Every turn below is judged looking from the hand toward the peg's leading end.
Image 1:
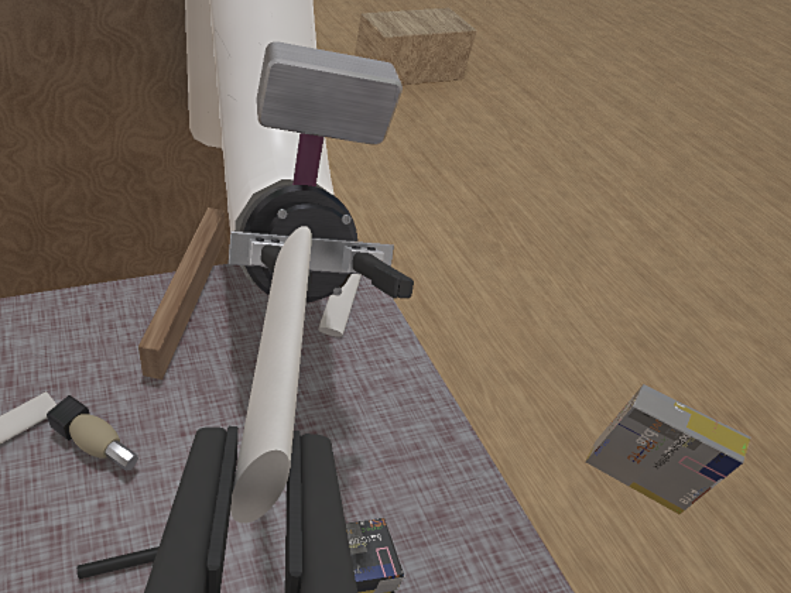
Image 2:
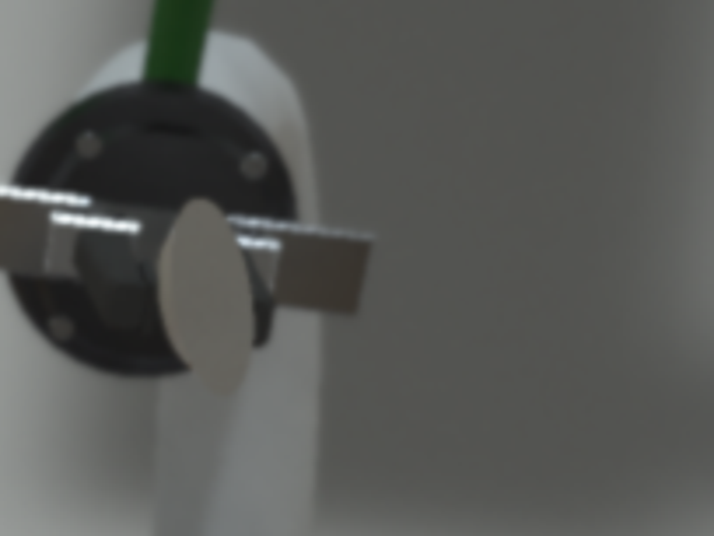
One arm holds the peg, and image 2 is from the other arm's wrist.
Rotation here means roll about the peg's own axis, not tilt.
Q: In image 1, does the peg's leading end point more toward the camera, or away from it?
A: away

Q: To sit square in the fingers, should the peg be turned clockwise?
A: no

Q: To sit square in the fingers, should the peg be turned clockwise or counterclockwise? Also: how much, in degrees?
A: counterclockwise, 18°
